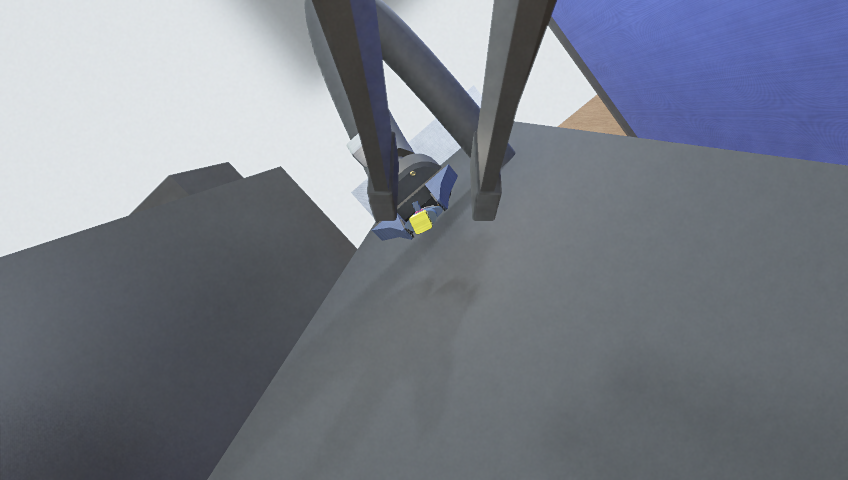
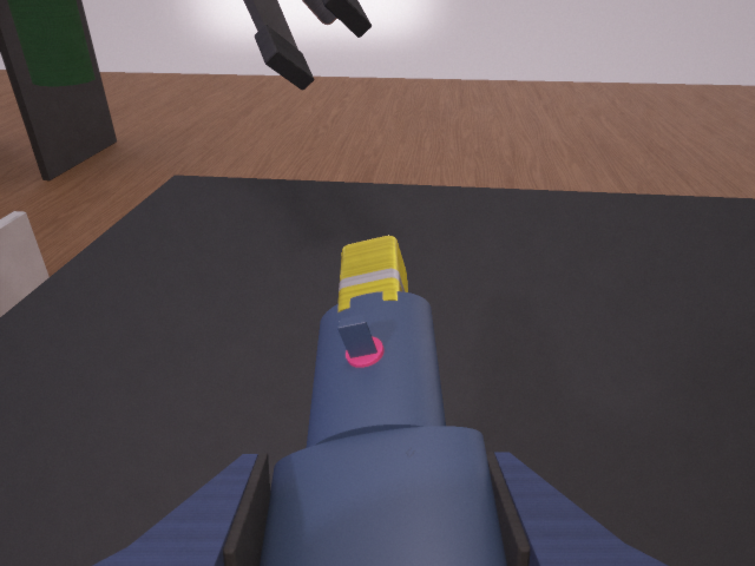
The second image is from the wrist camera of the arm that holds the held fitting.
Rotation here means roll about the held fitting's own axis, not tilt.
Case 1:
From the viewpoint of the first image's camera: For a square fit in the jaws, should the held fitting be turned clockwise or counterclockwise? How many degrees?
counterclockwise, 15 deg
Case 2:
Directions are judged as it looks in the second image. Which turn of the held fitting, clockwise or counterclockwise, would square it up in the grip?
clockwise
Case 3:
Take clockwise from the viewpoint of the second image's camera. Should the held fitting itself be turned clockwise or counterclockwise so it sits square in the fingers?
clockwise
